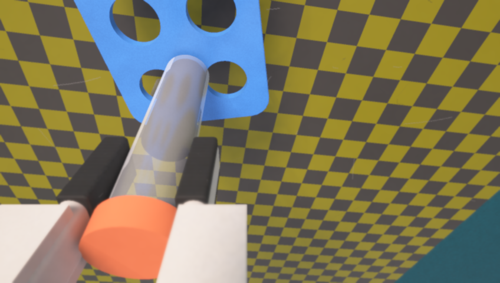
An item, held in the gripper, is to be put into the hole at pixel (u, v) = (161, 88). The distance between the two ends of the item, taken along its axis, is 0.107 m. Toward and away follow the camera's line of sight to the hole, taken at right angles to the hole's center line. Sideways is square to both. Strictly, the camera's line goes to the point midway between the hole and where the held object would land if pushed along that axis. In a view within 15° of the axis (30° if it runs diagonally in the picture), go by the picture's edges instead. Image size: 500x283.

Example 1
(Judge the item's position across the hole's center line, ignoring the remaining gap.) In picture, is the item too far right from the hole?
Yes

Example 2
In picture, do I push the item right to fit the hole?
No

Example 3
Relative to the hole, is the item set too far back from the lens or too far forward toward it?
Too far forward toward the lens, 17 mm.

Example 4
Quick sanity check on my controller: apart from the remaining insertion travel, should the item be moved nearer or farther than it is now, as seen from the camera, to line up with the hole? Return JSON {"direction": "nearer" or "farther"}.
{"direction": "farther"}

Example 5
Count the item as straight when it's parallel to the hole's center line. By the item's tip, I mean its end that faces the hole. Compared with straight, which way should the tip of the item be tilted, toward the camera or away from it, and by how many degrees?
Toward the camera, 2°

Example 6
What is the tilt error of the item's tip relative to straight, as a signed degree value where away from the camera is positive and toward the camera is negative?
+2°

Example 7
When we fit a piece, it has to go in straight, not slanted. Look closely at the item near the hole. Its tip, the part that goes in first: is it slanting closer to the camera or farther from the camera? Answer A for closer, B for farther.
B
